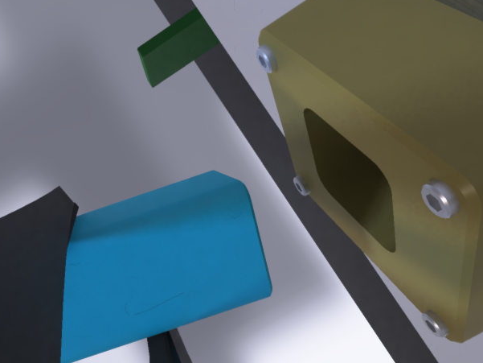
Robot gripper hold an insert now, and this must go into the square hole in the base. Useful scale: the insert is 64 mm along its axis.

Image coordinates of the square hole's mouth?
(348,181)
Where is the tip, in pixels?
(241,229)
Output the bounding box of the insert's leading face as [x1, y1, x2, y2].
[213, 170, 275, 297]
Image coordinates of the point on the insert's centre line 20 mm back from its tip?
(158,257)
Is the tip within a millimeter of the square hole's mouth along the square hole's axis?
no
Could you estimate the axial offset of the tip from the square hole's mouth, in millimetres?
24.3
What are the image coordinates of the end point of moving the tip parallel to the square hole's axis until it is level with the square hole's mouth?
(337,170)
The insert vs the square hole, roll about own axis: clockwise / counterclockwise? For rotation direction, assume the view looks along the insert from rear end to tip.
counterclockwise
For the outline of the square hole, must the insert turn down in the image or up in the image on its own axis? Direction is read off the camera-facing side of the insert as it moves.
down
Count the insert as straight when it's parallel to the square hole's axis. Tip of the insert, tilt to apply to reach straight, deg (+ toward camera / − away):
9°
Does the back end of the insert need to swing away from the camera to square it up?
Yes
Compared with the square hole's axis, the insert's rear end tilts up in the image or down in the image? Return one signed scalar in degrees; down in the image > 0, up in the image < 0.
-13
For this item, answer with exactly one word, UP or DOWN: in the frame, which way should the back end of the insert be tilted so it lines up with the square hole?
DOWN
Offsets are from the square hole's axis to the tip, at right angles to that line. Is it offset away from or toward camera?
Away
